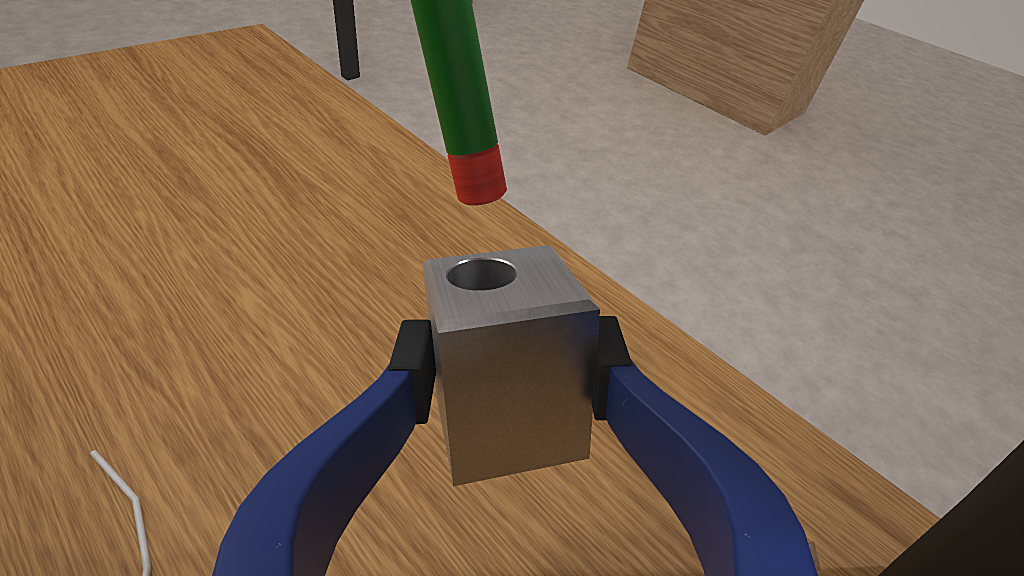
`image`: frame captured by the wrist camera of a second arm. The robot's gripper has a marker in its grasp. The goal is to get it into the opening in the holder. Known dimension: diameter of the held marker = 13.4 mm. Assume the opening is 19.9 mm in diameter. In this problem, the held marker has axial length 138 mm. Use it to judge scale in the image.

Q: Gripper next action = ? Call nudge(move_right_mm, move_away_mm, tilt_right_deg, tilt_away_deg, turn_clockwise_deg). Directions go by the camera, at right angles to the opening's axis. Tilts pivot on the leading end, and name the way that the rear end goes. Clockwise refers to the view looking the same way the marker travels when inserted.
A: nudge(-1.3, -0.1, 9, 1, 0)
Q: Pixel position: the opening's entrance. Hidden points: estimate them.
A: (482, 273)
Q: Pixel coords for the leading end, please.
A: (483, 196)
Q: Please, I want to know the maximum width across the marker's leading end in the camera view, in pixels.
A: 42
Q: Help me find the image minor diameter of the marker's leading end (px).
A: 15
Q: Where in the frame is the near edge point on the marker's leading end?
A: (483, 204)
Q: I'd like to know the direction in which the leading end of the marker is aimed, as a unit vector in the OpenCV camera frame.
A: [0.17, 0.85, 0.50]
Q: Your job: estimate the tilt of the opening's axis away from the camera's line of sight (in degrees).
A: 63
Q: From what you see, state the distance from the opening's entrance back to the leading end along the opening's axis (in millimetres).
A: 22.8
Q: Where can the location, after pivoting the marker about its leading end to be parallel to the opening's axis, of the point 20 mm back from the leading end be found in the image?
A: (479, 120)
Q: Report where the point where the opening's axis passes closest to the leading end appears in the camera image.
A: (478, 197)
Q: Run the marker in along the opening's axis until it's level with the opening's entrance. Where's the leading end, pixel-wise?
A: (486, 272)
